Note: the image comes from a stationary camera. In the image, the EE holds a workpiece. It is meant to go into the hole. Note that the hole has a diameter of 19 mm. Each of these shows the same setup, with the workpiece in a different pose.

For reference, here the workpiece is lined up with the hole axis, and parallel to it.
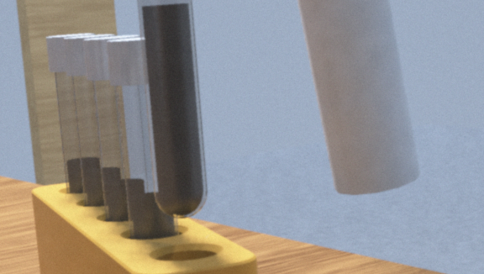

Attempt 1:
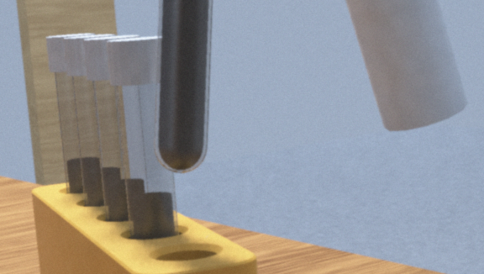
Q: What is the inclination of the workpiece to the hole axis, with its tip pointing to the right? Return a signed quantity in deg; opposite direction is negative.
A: -7
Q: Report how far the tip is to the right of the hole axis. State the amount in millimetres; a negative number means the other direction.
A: +0.2
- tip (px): (179, 172)
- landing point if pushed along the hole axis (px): (186, 251)

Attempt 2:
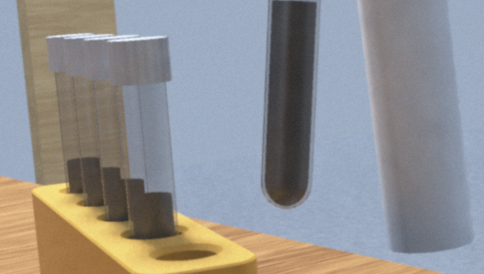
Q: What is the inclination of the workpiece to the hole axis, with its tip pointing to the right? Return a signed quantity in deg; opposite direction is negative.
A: -6
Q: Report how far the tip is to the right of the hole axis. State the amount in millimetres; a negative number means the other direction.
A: +31.2
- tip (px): (285, 208)
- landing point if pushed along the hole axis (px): (287, 237)

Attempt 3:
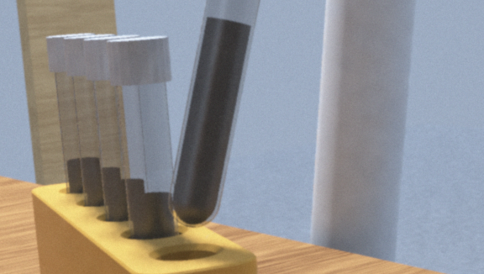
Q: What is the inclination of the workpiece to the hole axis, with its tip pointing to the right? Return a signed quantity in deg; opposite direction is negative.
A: -16
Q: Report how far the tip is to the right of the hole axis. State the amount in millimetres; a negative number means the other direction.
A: +1.7
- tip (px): (189, 226)
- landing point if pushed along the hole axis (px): (191, 247)

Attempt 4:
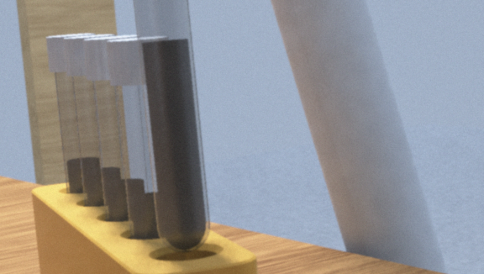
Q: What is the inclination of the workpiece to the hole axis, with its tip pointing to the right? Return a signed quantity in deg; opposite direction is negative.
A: +1
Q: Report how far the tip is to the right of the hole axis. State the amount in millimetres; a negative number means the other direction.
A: +0.1
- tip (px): (186, 251)
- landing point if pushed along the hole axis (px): (186, 252)

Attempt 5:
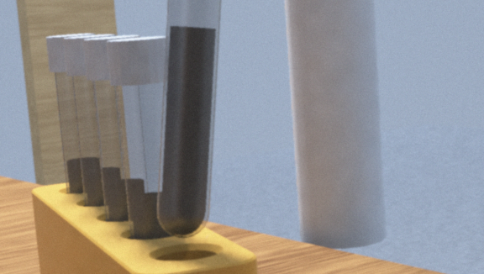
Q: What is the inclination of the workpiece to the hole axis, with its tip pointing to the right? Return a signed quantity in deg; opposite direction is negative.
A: -8
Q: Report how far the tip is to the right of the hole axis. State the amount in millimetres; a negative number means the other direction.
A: -0.8
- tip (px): (181, 237)
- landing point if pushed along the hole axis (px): (183, 249)

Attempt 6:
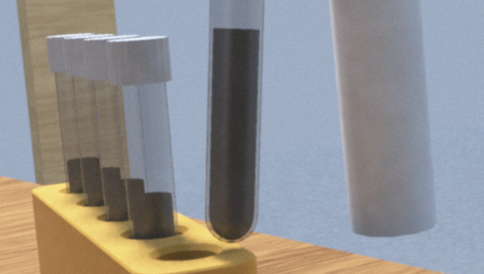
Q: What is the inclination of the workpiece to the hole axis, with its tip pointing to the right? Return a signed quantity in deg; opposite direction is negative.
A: -6
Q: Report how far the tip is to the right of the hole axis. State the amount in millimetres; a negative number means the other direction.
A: +13.6
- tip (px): (230, 242)
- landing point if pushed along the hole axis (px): (231, 250)

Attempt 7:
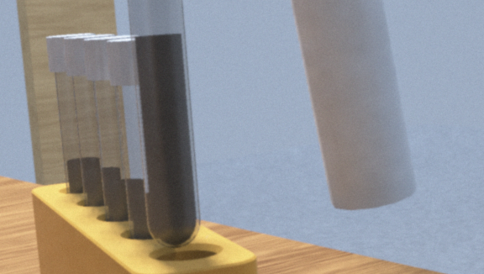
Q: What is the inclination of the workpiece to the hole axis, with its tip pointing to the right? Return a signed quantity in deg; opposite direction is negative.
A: 0
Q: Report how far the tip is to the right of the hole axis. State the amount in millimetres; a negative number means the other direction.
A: -2.8
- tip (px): (176, 246)
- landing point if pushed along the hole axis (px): (176, 253)
